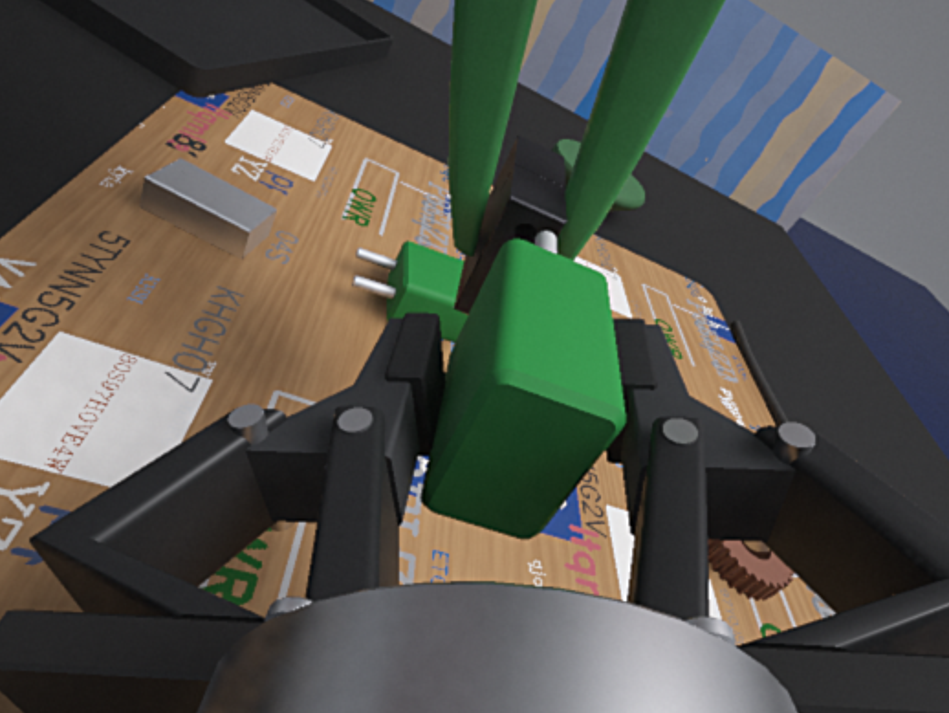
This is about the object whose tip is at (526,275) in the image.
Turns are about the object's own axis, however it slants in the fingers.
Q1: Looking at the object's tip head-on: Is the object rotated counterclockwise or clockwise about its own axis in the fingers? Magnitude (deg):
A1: counterclockwise, 24 deg

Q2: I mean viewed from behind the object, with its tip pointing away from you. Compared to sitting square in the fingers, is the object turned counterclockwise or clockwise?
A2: clockwise

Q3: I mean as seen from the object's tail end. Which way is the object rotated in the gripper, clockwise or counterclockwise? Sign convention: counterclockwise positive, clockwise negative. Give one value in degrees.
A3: -24
